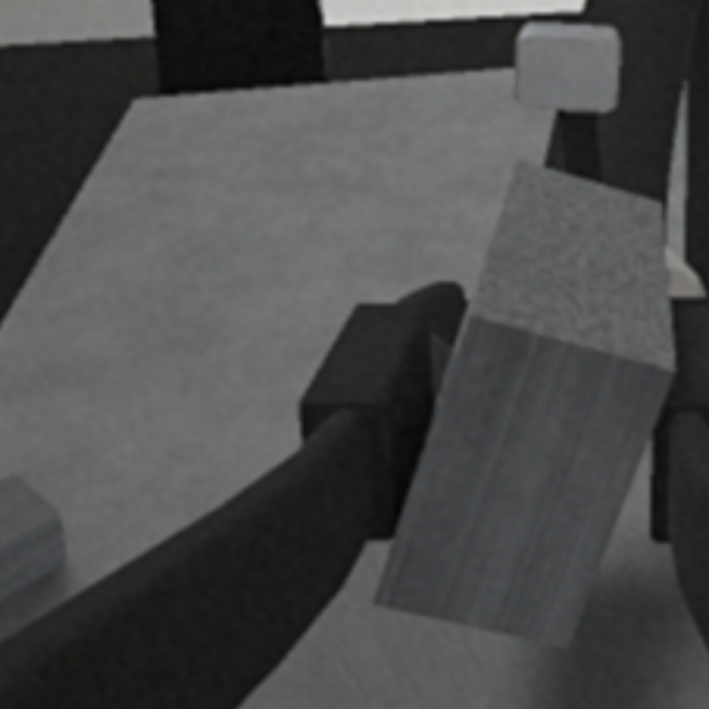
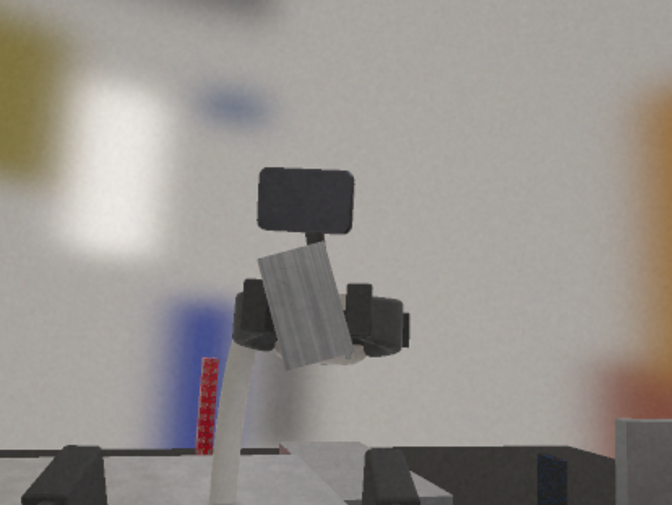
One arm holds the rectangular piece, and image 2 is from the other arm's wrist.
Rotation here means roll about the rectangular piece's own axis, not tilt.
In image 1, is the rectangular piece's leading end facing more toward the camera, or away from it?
Away

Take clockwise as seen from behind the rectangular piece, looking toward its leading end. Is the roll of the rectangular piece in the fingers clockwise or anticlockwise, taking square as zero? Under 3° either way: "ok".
Clockwise

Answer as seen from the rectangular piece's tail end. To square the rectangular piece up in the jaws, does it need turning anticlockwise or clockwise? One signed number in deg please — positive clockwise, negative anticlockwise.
-18.0

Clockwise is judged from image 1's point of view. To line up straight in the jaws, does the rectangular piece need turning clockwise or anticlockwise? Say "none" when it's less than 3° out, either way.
Anticlockwise

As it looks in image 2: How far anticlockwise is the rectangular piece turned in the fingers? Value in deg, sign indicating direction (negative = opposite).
+18.0
